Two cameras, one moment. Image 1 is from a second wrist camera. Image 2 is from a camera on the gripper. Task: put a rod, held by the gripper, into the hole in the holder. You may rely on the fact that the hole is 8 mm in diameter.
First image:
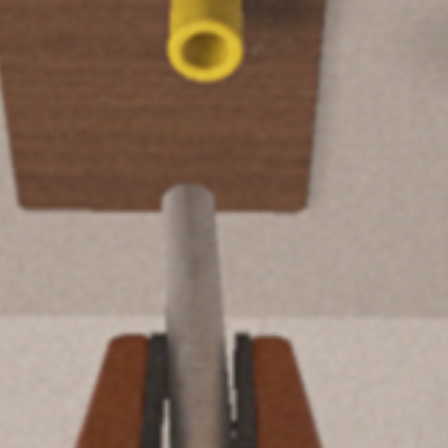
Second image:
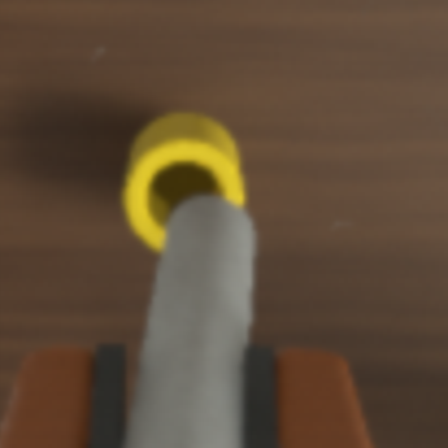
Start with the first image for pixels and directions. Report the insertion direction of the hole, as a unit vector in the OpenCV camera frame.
[-0.01, -0.67, 0.74]

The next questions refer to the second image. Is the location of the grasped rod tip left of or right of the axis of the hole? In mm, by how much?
Right, 2 mm

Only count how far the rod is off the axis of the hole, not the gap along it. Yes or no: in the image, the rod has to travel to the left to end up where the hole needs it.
Yes

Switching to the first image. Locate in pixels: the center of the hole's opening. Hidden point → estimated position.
(206, 52)

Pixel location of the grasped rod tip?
(188, 204)

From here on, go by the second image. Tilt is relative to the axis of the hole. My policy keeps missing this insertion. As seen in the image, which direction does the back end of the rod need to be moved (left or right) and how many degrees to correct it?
Right, 3.0 degrees

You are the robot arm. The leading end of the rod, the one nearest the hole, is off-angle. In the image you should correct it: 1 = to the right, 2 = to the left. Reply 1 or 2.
2

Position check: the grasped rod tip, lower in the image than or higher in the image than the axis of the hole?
Higher

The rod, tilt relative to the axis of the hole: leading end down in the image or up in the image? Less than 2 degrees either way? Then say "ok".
Up

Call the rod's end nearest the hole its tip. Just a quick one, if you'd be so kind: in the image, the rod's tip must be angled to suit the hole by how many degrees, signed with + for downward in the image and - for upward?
+7.2°

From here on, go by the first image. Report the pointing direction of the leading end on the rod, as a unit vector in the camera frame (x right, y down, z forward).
[-0.06, -0.57, 0.82]

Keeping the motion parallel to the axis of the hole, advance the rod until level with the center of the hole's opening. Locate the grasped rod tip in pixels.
(191, 67)

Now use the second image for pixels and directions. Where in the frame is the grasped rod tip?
(209, 238)

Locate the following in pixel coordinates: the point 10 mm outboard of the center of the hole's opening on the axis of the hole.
(183, 218)

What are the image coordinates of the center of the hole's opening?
(183, 198)

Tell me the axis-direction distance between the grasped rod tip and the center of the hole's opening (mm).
34 mm

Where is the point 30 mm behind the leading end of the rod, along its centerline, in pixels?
(191, 377)

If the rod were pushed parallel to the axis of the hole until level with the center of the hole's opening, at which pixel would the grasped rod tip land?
(206, 168)

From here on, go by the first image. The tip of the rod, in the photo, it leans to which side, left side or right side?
left

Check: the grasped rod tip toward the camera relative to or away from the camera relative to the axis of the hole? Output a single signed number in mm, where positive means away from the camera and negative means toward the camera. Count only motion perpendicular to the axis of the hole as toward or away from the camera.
3
